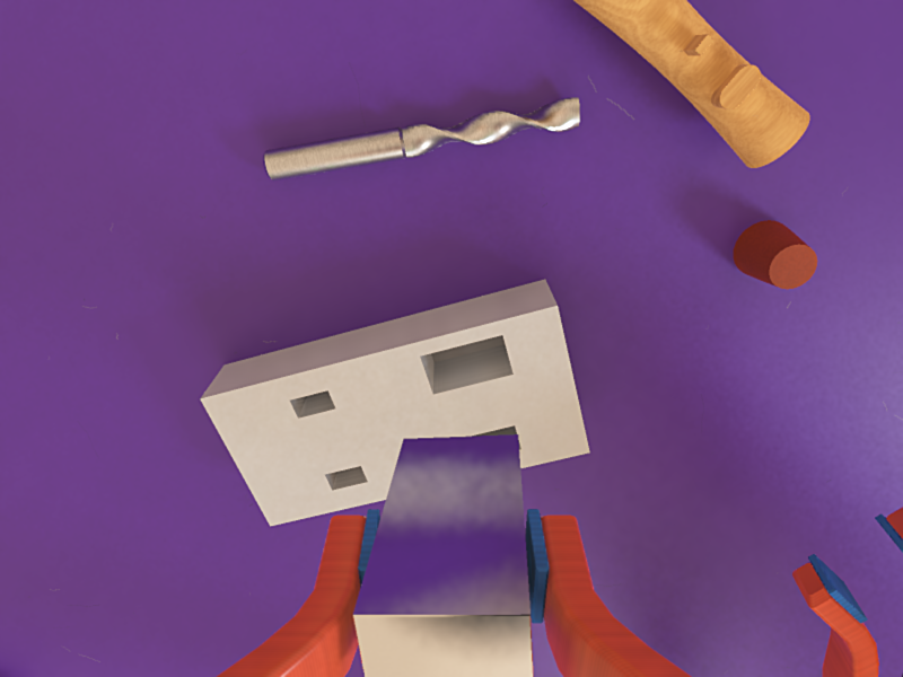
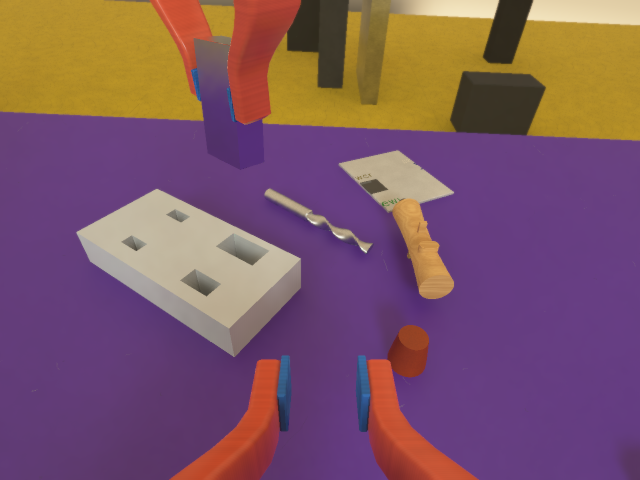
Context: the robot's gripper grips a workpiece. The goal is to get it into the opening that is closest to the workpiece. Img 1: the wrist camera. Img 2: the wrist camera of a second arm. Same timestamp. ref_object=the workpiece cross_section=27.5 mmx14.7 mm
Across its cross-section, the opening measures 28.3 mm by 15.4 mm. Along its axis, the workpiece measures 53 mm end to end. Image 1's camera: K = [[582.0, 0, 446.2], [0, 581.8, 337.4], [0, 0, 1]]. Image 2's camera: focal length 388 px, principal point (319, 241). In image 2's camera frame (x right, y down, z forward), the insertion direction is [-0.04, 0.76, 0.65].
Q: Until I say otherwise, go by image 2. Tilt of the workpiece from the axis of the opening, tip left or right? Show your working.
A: Tip at (235, 157)
50 mm back along its center line: (226, 48)
If it were straight, that would be at (223, 51)
The difference has a component of 3.6 px right
At about 2.38 px/mm, that's 3.6 / 2.38 = 1.5 mm
Its rear end leans asin(1.5 / 50) = 2° that way, so its tip points left
Final answer: Left

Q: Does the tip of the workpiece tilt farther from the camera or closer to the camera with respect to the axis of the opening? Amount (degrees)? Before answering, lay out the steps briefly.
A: If it were straight, the workpiece would be seen about 62° from end-on
It's seen about 68° from end-on
Its rear end leans 68 - 62 = 6° farther from the camera, so its tip points closer to the camera
Final answer: 6 degrees closer

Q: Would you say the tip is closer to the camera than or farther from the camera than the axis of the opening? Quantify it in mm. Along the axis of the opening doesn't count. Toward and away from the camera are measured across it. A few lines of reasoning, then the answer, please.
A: Image 2: tip at (235, 157), opening at (242, 248)
Image 1: tip at (462, 462), opening at (467, 365)
Let g be the gap along the axis, d the offset away from image 2's camera, and s the offset to the right in image 2
s ≈ 2.1 mm
In image 2 it looks 46.0 mm out along the axis: 0.75 g + 0.66 d = 46.0
In image 1 it looks 23.4 mm out along the axis: 0.48 g - 0.48 d - 0.74 s = 23.4
Solving: g = 57.0 mm, d = 5.0 mm
Final answer: 5.0 mm farther

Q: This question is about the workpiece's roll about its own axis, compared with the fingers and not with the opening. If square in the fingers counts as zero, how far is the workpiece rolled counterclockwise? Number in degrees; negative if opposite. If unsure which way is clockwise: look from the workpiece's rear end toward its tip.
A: 5

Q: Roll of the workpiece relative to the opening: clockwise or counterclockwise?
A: Clockwise

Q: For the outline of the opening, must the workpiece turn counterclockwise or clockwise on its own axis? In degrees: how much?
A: 11 degrees counterclockwise
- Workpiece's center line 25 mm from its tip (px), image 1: (456, 531)
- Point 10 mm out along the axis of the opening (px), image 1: (468, 380)
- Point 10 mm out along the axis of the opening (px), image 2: (240, 235)
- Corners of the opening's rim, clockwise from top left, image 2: (215, 246), (233, 233), (269, 250), (252, 265)
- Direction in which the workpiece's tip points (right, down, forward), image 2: [-0.04, 0.83, 0.56]
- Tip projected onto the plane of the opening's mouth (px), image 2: (245, 242)
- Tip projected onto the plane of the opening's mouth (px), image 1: (457, 354)
